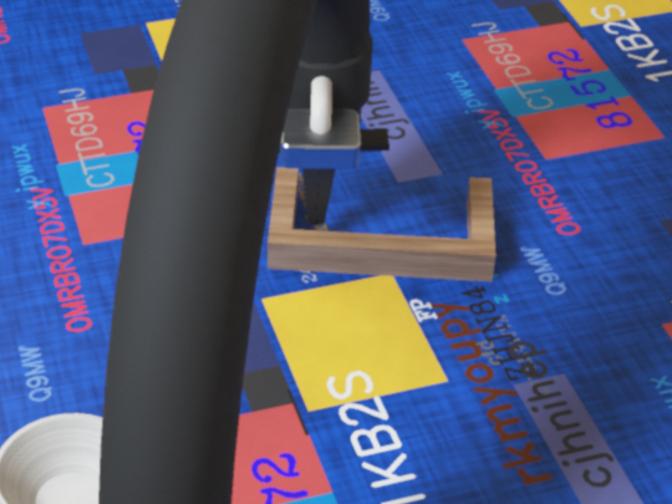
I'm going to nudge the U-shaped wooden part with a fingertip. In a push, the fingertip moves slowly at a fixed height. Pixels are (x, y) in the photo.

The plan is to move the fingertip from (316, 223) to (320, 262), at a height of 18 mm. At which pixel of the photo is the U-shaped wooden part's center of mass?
(381, 236)

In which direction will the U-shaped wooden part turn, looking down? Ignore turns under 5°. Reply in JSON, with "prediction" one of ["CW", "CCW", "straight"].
{"prediction": "CCW"}
